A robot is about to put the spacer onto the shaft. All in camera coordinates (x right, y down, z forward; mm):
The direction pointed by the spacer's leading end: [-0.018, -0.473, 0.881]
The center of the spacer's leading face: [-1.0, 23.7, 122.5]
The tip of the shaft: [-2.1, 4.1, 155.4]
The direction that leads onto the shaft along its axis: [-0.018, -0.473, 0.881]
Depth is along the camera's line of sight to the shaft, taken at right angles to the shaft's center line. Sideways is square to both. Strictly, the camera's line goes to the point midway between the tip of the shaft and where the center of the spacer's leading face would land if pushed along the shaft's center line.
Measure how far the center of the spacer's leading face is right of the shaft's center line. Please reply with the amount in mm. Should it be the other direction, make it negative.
0.3
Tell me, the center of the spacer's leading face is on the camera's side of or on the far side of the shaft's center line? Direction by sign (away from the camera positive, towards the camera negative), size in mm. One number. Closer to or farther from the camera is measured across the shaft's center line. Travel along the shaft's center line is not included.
1.7
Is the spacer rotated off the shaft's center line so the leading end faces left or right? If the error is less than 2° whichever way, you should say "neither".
neither
